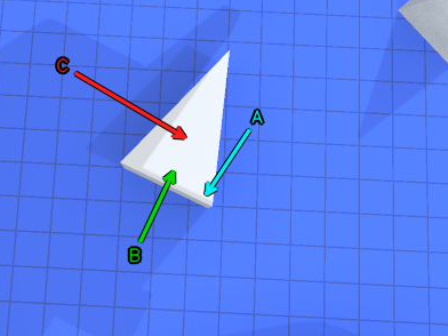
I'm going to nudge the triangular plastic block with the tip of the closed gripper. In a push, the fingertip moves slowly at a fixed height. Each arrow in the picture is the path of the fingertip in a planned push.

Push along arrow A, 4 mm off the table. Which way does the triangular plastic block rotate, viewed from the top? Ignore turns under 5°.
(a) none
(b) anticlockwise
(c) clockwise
c
